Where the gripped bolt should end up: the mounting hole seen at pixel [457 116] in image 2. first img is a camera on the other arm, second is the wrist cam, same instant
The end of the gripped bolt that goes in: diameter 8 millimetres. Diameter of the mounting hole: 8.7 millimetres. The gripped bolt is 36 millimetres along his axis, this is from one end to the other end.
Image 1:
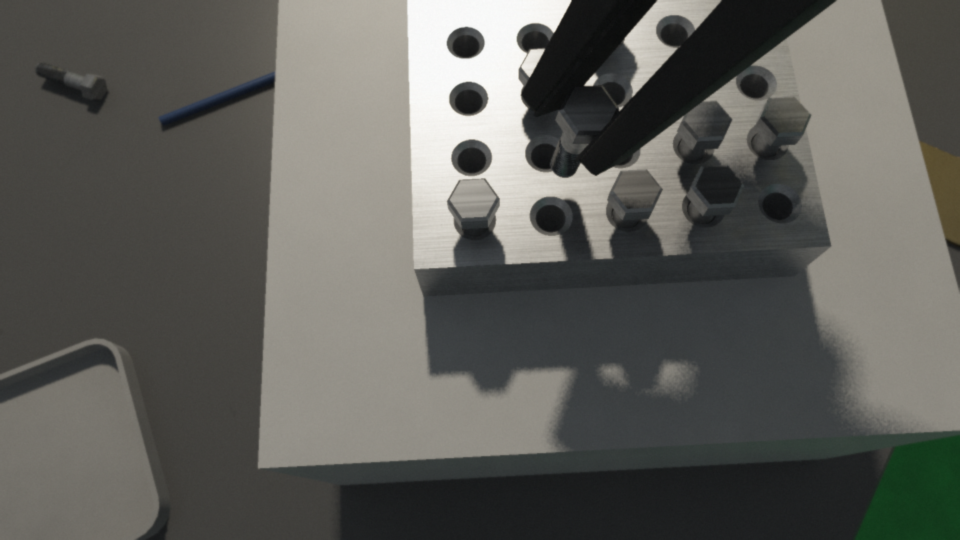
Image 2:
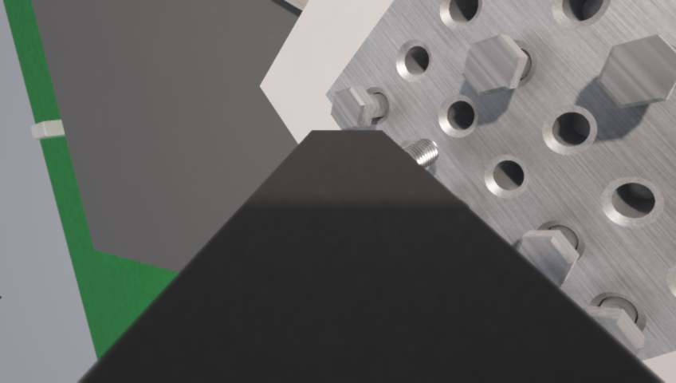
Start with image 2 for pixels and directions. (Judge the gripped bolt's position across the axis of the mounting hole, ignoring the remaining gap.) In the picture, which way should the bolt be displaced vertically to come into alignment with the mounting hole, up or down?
Up
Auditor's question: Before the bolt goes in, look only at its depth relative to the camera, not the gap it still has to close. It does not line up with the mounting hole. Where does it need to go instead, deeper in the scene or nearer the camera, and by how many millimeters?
Nearer the camera, 6.4 mm
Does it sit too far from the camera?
Yes.
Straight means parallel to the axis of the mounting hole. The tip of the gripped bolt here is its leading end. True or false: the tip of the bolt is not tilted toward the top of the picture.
False
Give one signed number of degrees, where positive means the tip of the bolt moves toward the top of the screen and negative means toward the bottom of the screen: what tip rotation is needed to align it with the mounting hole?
-6
